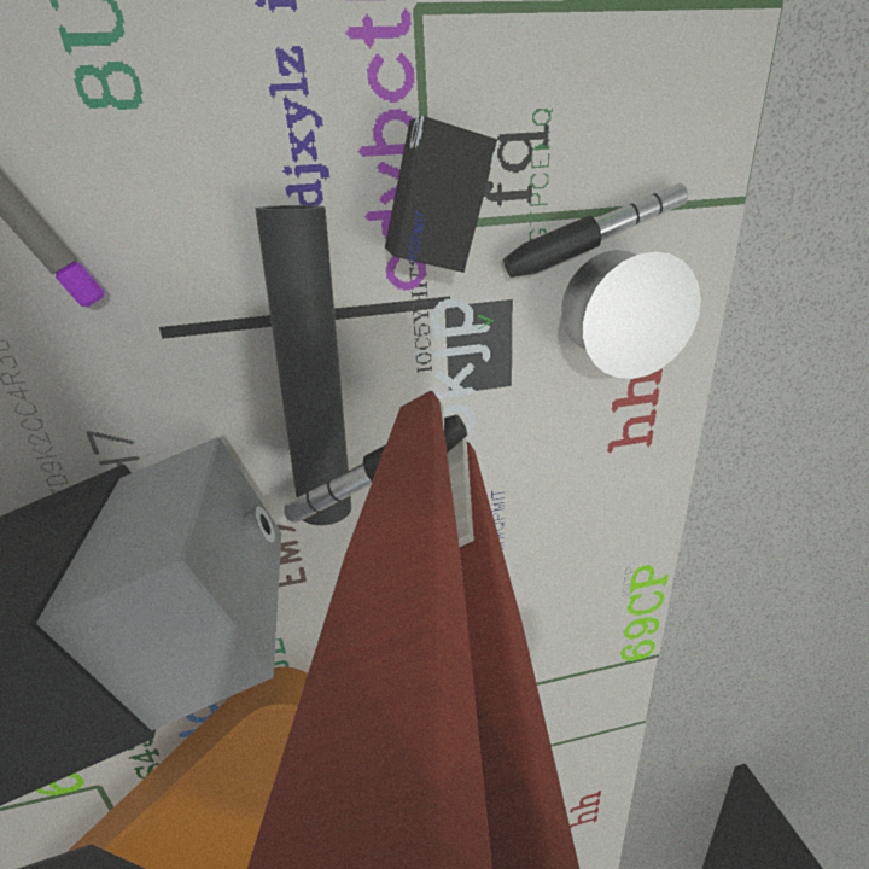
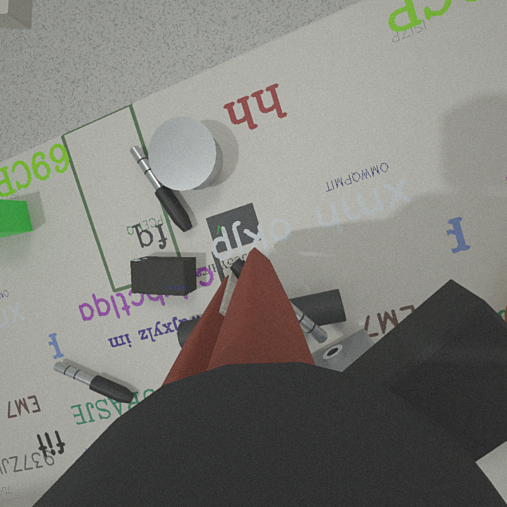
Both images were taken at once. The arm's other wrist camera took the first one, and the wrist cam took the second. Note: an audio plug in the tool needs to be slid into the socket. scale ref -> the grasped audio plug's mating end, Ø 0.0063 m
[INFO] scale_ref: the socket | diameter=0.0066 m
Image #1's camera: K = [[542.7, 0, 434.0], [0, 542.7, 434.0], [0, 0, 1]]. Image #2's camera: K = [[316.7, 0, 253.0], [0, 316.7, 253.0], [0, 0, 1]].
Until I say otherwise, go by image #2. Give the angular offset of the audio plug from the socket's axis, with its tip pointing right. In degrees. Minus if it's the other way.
+15

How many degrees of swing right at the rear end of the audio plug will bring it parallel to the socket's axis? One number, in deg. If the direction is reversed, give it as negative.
+15

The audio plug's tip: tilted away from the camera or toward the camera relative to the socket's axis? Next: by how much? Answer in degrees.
12° away
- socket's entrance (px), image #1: [265, 524]
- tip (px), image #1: [289, 514]
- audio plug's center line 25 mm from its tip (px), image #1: [358, 478]
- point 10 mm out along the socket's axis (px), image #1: [297, 510]
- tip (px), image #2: [324, 339]
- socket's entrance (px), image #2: [332, 351]
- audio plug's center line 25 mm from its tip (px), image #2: [286, 307]
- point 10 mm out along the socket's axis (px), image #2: [321, 334]
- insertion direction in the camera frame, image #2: [0.56, 0.83, -0.02]
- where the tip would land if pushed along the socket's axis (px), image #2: [332, 351]
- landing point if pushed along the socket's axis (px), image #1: [265, 524]

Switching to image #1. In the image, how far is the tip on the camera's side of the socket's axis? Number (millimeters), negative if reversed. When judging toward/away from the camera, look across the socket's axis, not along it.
0.0
